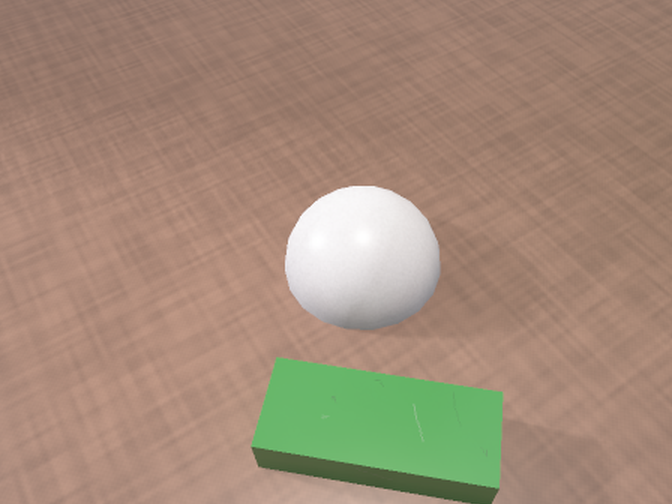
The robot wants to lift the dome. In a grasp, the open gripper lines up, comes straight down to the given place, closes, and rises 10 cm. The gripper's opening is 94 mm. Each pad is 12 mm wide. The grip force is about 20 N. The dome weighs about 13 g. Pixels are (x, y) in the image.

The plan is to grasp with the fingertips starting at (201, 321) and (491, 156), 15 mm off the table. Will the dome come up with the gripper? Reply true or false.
false
